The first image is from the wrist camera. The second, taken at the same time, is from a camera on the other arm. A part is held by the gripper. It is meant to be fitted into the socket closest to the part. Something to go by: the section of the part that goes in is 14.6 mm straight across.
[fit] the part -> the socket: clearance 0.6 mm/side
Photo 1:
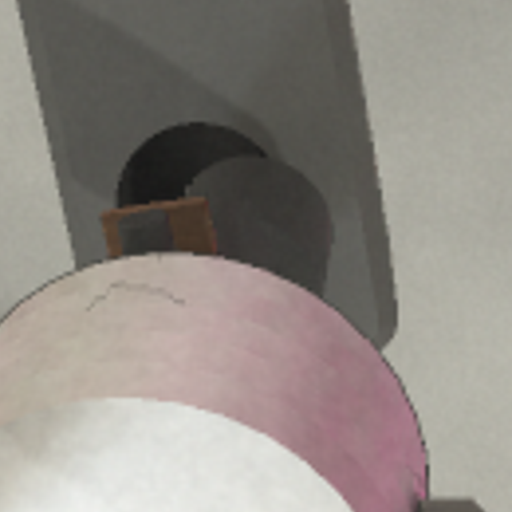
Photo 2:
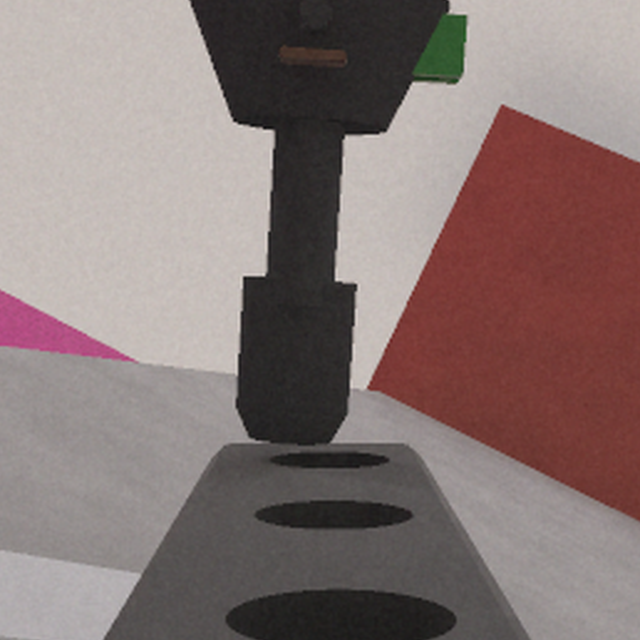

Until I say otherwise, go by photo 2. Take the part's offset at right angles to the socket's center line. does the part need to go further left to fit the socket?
no
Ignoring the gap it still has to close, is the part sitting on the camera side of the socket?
No
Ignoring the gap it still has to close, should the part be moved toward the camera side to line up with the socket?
Yes
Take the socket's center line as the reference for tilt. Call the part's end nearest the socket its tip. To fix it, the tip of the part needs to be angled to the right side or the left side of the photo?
It needs to be angled to the right side.
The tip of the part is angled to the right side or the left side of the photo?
It is angled to the left side.
